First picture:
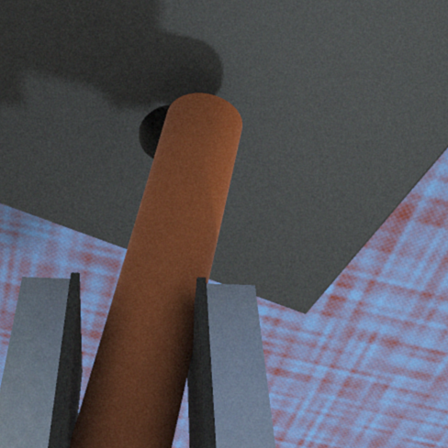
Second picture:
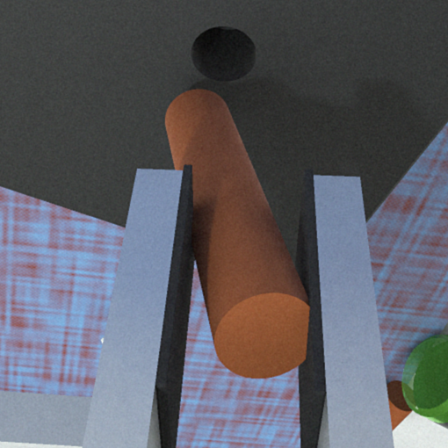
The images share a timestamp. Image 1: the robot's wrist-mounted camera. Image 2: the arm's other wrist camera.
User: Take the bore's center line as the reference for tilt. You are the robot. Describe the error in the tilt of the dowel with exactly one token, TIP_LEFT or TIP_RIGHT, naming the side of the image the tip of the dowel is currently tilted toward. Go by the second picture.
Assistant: TIP_LEFT
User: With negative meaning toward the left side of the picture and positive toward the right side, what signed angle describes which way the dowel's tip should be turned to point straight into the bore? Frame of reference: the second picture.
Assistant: +10°
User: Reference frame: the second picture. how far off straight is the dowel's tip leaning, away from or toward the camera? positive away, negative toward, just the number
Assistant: +16°
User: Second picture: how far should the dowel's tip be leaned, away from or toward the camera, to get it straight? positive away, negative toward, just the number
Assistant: -16°
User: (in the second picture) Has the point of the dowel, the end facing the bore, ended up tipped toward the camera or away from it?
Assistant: Away from it
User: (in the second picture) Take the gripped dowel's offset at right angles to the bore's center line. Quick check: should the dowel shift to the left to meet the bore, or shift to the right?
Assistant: It should shift to the right.
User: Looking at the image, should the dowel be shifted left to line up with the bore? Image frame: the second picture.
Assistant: No
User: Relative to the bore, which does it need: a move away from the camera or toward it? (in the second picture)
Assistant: toward
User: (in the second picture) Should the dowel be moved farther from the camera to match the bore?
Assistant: No
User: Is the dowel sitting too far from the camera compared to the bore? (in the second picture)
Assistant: Yes
